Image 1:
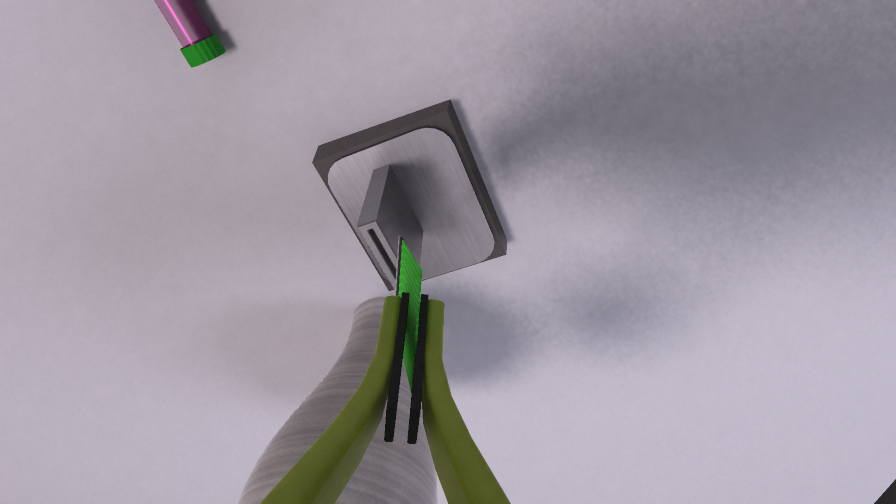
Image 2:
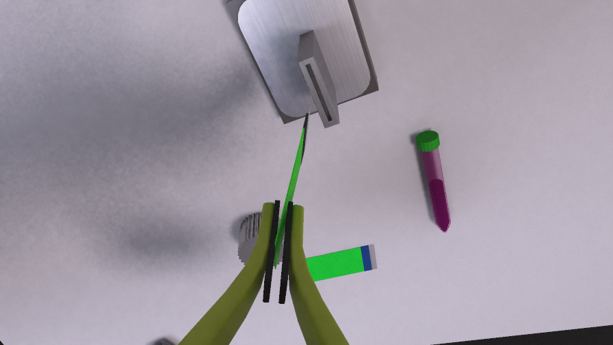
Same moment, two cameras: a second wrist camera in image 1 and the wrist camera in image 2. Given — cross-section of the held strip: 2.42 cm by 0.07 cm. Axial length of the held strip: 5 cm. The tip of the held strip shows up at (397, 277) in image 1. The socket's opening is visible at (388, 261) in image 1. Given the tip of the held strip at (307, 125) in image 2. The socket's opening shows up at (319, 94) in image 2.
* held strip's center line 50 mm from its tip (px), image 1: (416, 332)
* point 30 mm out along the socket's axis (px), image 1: (376, 327)
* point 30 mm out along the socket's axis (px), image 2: (320, 131)
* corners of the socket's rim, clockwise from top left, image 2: (305, 65), (309, 64), (332, 120), (328, 121)
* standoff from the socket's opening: 15.2 mm
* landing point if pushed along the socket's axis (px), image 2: (307, 107)
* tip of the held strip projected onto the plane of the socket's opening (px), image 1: (401, 247)
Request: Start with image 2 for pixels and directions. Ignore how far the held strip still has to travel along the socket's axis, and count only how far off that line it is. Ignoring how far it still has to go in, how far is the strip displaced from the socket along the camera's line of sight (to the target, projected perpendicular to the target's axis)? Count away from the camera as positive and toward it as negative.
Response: +5.4 mm
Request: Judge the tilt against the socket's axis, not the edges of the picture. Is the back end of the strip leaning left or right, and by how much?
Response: Left, 11°
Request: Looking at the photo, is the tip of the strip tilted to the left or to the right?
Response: To the right.
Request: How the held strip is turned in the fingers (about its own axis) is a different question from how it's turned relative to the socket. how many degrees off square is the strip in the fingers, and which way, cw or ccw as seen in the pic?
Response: 2° ccw
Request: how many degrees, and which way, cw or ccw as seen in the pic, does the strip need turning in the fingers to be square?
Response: 2° cw
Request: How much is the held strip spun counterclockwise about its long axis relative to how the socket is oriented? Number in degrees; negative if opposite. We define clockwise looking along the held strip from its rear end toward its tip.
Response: -28
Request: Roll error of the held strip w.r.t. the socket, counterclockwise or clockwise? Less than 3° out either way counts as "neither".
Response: clockwise
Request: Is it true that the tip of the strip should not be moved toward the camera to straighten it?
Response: Yes
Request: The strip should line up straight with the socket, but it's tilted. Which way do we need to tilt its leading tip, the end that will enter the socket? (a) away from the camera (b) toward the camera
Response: a
